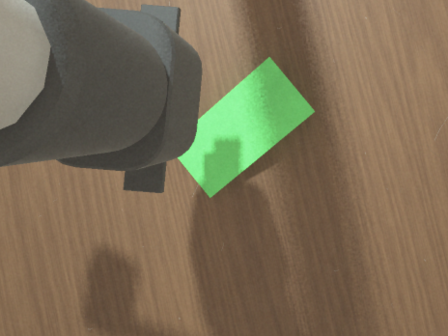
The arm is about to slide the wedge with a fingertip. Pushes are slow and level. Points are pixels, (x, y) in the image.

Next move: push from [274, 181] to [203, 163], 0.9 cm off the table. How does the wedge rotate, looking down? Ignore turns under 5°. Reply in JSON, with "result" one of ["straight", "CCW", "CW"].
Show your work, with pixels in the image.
In the image, it goes mostly left.
The center of mass is at [254, 117].
The push's line passes below the center of mass.
Pushing left, below the center of mass, turns it clockwise.
Answer: {"result": "CW"}
